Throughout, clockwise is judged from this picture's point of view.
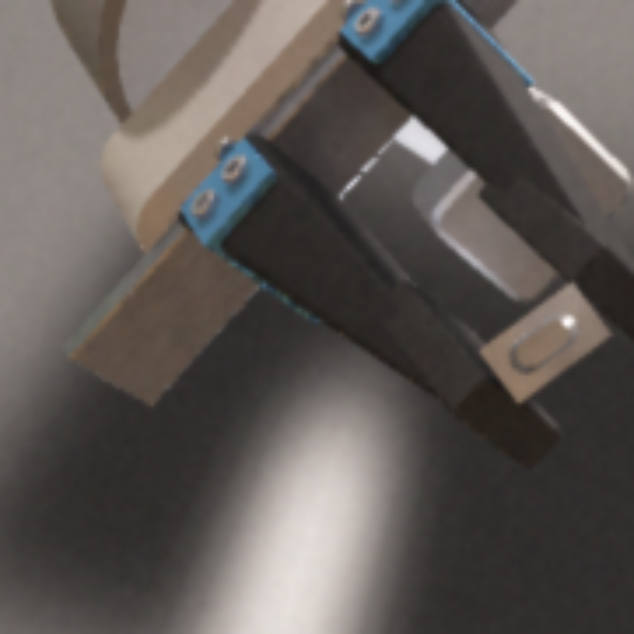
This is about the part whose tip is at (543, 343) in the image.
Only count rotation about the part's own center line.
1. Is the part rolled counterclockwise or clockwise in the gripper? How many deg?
Clockwise, 11°

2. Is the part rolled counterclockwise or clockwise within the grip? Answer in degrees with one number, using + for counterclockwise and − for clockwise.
-11
